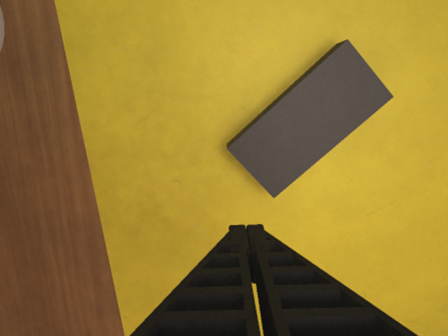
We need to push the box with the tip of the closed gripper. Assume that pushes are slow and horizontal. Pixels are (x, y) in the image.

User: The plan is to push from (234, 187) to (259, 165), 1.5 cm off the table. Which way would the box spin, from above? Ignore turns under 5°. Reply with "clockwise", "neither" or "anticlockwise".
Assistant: neither
